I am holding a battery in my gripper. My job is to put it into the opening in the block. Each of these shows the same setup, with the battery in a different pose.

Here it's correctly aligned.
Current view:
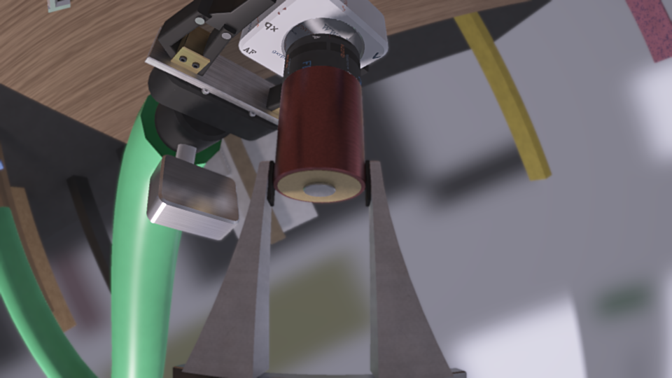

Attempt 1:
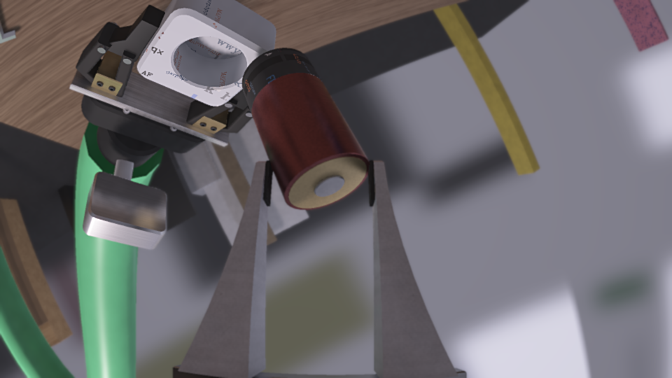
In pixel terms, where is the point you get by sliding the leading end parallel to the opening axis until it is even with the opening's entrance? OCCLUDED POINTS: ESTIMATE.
[277, 66]
